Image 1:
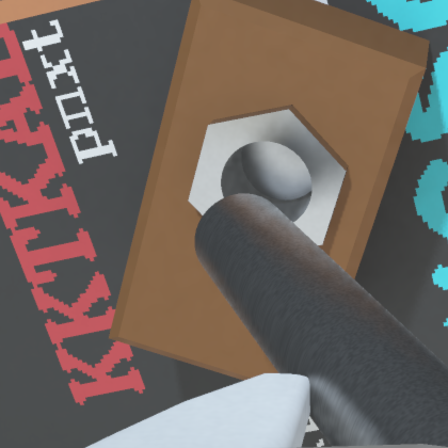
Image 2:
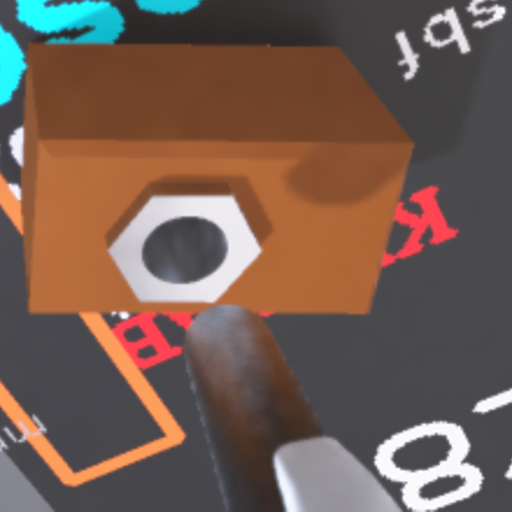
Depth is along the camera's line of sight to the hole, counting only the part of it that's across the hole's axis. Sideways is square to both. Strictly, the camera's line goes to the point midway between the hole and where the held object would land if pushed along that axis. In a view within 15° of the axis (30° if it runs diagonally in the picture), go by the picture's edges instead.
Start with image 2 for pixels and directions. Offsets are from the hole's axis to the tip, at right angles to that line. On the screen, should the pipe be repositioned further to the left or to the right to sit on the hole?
It should be repositioned further to the left.
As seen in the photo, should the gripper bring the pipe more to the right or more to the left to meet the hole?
It should bring it more to the left.
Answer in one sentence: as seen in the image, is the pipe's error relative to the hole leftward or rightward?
Its error is rightward.
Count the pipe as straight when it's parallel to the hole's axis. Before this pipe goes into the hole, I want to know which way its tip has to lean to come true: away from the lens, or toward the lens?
Toward the lens
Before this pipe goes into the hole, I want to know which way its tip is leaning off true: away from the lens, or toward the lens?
Away from the lens
